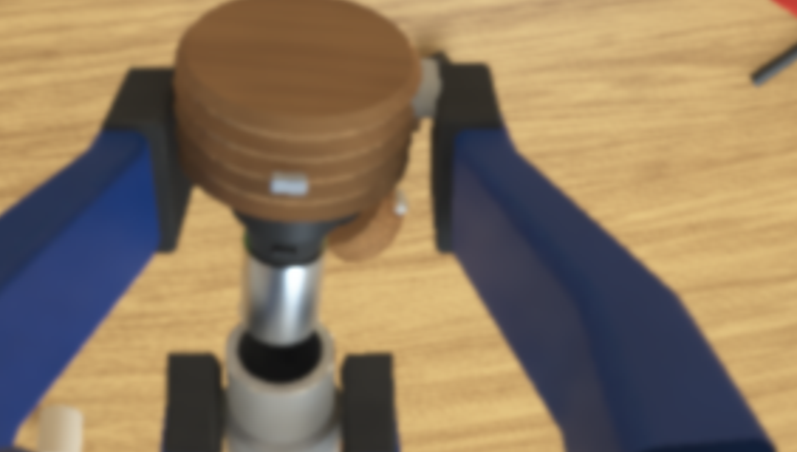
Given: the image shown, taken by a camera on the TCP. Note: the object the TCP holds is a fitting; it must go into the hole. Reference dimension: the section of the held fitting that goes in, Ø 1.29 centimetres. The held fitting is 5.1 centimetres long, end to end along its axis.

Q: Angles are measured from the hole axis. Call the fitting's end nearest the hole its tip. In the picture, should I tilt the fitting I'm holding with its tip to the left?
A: No
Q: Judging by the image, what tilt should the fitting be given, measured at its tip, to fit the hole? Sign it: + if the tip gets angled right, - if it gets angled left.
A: 3.7°
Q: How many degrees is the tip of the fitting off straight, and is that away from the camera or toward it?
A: 5.2°, toward the camera
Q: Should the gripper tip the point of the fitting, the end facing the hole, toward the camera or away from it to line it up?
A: Away from it
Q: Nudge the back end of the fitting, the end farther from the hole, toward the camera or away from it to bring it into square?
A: Toward the camera
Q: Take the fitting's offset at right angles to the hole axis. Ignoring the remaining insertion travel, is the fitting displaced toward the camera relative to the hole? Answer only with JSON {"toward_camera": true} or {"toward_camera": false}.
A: {"toward_camera": false}
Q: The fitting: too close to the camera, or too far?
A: Too far
